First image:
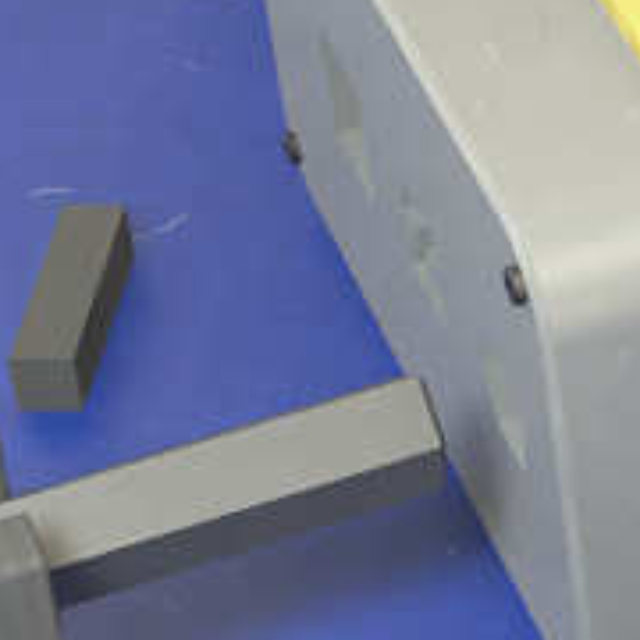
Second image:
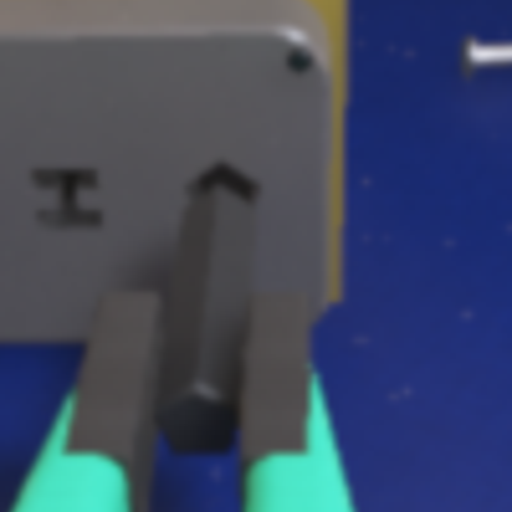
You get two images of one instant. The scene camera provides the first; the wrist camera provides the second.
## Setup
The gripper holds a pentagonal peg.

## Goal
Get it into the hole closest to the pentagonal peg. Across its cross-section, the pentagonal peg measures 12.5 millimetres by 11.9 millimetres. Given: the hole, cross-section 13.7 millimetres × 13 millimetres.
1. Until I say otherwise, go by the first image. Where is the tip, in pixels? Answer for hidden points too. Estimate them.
(431, 424)
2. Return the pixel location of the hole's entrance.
(504, 402)
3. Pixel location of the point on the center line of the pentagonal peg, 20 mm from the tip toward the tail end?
(241, 483)
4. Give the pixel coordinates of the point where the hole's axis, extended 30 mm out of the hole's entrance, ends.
(220, 490)
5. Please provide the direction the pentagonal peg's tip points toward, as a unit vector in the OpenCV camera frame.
[0.93, -0.25, 0.28]
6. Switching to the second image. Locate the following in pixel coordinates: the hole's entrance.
(223, 197)
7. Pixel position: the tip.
(220, 217)
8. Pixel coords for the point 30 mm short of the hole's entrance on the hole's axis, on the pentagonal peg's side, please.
(214, 283)
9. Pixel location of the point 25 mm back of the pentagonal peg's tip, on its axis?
(212, 292)
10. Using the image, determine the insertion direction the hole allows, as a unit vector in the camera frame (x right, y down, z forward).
[0.04, -0.56, 0.83]
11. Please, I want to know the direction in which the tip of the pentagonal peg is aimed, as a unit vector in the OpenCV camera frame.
[0.04, -0.56, 0.83]
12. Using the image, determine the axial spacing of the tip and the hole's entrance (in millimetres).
7.8
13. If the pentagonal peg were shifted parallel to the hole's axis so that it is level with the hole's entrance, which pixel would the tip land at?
(222, 197)
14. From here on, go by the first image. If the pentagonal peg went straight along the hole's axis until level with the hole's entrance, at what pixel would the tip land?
(504, 401)
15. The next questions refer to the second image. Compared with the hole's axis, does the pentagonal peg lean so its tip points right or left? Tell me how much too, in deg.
0 degrees
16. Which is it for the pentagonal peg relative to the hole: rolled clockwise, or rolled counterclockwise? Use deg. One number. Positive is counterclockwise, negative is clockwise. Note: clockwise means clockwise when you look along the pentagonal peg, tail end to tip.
0
